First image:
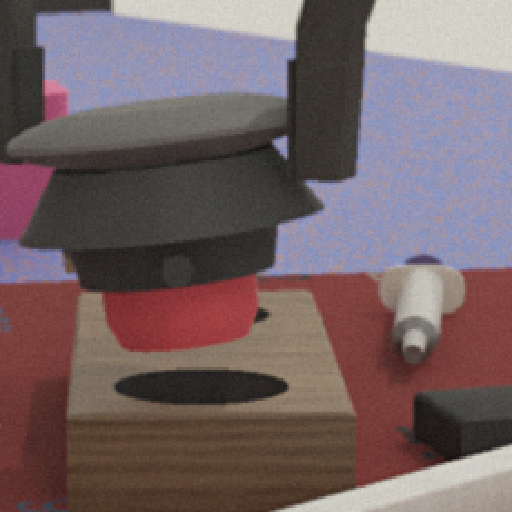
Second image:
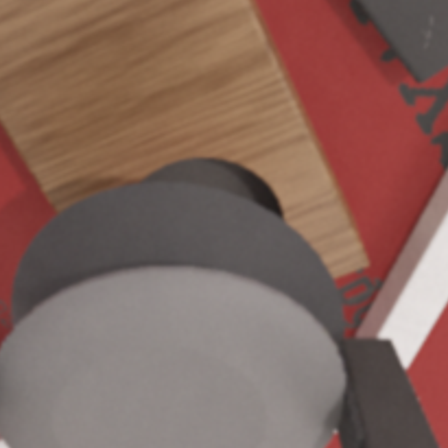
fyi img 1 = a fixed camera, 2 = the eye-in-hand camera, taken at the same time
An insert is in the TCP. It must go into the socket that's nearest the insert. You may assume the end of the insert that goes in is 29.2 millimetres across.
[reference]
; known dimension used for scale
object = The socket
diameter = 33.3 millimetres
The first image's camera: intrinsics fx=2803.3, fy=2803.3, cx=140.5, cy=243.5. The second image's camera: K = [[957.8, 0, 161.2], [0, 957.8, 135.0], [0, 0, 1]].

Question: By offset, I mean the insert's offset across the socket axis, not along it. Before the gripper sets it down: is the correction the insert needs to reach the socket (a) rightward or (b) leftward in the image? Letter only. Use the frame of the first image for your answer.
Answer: a

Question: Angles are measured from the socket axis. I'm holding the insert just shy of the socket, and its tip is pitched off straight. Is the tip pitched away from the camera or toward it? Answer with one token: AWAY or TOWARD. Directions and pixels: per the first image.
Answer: TOWARD

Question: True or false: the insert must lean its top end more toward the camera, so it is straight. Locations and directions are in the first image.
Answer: True

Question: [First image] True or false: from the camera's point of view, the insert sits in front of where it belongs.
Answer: False

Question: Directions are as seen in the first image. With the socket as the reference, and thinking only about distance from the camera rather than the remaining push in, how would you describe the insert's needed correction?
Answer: Closer to the camera

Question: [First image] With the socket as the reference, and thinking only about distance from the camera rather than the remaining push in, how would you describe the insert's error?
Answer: Further from the camera than the target

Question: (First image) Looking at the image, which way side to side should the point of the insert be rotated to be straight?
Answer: Left

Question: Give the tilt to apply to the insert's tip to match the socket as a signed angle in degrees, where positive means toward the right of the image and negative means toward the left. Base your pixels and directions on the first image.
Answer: -7°

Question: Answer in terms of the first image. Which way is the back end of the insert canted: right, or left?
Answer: It's canted left.
